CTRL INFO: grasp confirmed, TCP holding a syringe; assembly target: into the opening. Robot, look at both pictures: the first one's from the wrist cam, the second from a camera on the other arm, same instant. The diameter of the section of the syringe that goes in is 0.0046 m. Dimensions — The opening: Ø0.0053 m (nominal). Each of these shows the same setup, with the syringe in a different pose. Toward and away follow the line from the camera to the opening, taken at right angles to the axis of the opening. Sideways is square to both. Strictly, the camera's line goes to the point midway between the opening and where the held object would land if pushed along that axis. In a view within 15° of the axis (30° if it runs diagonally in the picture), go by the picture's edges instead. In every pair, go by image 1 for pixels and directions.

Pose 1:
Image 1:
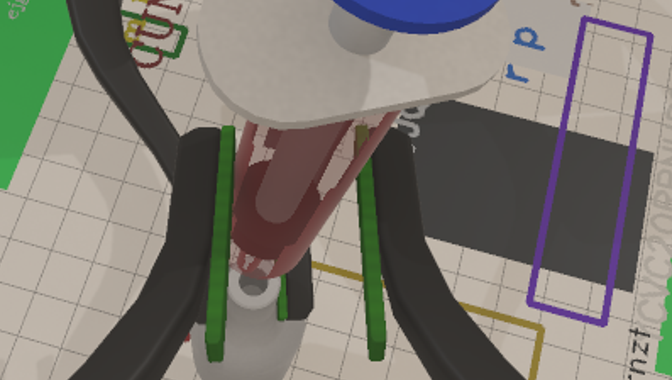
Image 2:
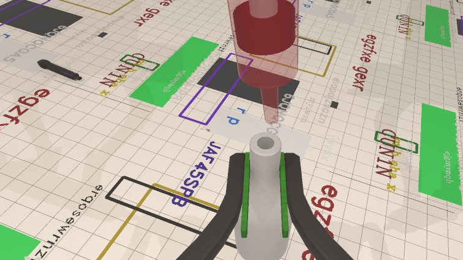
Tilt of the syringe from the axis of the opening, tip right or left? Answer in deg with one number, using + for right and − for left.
-5.3

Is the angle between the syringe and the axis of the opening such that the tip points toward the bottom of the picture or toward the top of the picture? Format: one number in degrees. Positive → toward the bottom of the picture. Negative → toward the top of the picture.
0.0

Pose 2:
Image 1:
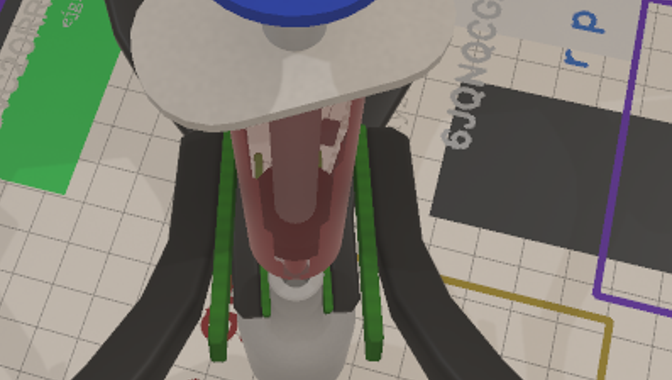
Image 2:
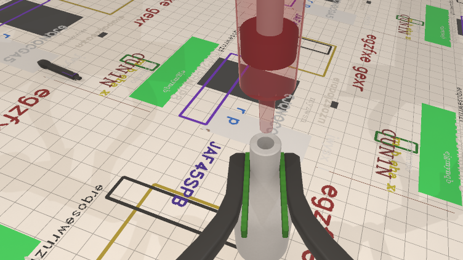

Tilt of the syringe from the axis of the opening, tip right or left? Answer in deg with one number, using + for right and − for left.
-0.2

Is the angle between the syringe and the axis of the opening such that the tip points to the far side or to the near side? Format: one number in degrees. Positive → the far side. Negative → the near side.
0.5

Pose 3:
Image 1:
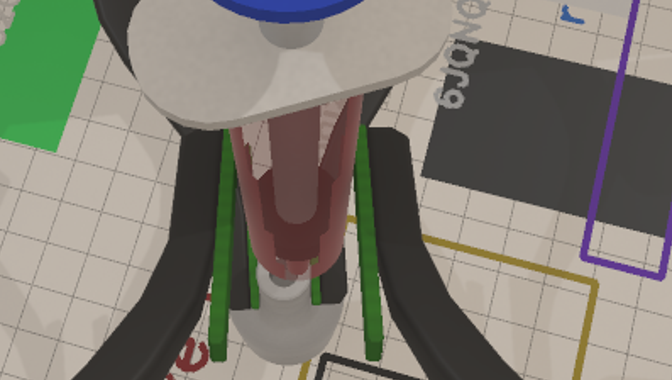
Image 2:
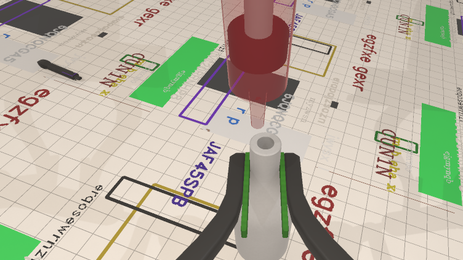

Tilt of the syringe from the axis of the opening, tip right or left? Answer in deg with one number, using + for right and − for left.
0.6

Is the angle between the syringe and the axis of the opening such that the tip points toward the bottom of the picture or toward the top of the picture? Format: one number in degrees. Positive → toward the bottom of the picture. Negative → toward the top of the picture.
6.3

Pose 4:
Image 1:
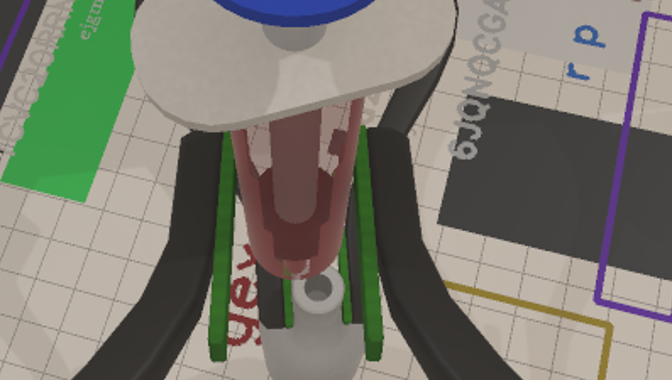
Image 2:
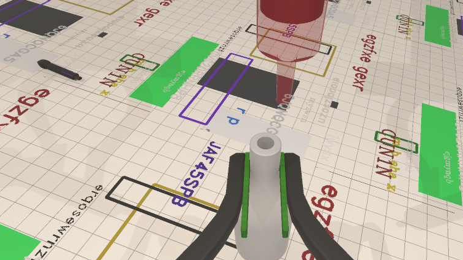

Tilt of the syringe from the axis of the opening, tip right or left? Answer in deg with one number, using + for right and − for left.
0.0

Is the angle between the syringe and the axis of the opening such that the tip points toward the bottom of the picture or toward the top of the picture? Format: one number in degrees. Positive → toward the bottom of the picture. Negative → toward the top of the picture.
0.0

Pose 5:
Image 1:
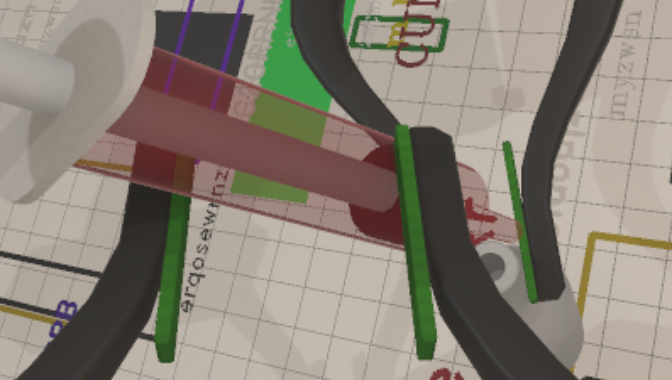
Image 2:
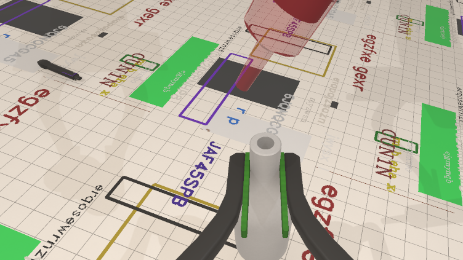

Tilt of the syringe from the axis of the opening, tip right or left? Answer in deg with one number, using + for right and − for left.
25.3
